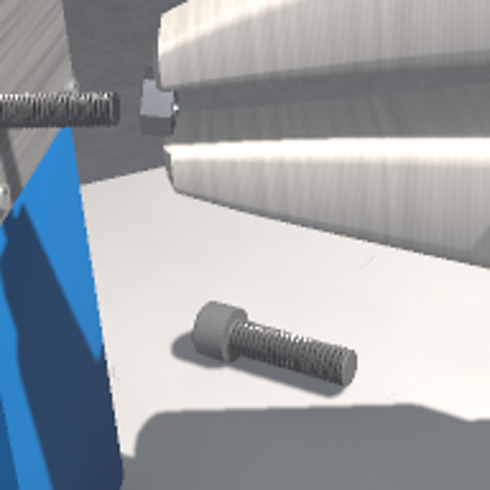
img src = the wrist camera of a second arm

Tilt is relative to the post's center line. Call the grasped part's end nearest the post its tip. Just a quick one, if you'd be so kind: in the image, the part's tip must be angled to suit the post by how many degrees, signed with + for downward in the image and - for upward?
+7°
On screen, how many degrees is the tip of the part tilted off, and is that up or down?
7°, up
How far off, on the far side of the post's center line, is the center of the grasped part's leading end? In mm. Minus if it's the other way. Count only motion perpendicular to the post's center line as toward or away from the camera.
-2.5
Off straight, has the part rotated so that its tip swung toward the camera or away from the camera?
Toward the camera
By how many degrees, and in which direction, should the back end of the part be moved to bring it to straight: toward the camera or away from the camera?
6°, toward the camera
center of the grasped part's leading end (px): (143, 100)
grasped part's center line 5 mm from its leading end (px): (174, 102)
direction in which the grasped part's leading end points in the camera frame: [-0.98, -0.09, 0.20]
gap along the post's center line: 5.2 mm
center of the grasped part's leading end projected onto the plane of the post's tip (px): (112, 100)
